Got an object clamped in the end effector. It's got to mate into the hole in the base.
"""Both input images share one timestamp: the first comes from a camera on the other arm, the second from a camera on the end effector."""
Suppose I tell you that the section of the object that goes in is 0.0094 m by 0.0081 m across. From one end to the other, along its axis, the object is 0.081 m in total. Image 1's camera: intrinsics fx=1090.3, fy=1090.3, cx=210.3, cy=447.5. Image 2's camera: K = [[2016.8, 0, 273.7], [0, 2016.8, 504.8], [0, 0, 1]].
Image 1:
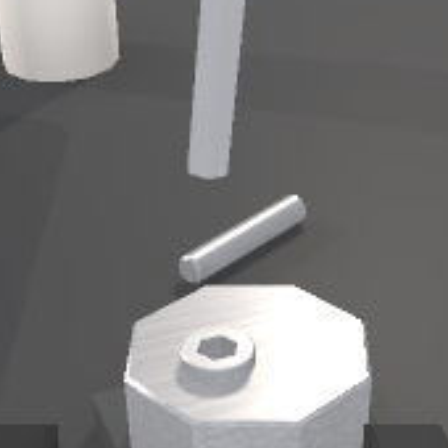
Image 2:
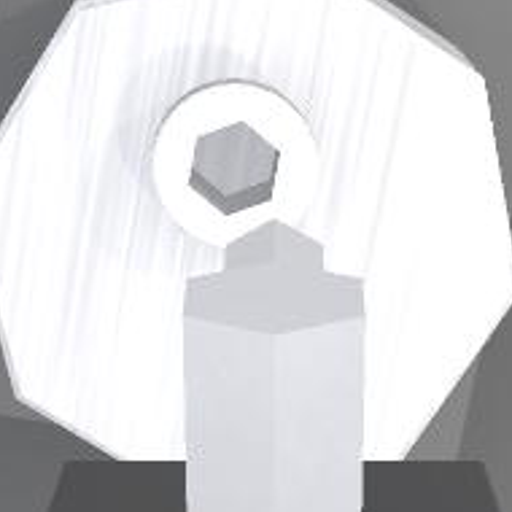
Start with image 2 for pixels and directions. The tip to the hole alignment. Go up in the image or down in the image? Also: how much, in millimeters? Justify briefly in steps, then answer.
Tip at (274, 268), hole at (234, 168)
Gap along the axis ≈ 42.8 mm
Pushed straight in, it lands at (265, 175)
Its miss has a component of 7.0 px down in the image
Scale that way ≈ 9.51 px/mm
Offset = 7.0 / 9.51 = 0.7 mm
Answer: 0.7 mm up
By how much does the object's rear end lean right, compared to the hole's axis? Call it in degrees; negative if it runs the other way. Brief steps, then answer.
Tip at (274, 268)
30 mm back along its center line: (274, 413)
If it were straight, that would be at (283, 364)
The difference has a component of 9.3 px left
At about 14.02 px/mm, that's 9.3 / 14.02 = 0.7 mm
Its rear end leans asin(0.7 / 30) = 1° that way, so its tip points right
Answer: -1
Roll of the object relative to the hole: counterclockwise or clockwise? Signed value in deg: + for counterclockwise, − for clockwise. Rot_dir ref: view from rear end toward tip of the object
+11
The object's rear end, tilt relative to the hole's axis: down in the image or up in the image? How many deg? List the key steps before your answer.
Tip at (274, 268)
30 mm back along its center line: (274, 413)
If it were straight, that would be at (283, 364)
The difference has a component of 50.3 px down in the image
At about 13.47 px/mm, that's 50.3 / 13.47 = 3.7 mm
Its rear end leans asin(3.7 / 30) = 7° that way, so its tip points up in the image
Answer: 7 degrees down
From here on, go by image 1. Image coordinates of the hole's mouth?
(217, 347)
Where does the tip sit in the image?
(207, 171)
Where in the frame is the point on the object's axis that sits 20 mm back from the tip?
(215, 76)
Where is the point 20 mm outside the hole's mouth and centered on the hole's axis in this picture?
(215, 273)
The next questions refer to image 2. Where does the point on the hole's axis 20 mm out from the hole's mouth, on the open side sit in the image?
(234, 206)
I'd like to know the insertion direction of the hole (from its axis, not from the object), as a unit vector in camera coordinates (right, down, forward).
[-0.02, -0.34, 0.94]
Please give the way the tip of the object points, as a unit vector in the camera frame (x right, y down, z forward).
[0.00, -0.45, 0.89]
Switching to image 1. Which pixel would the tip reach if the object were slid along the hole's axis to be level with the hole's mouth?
(213, 339)
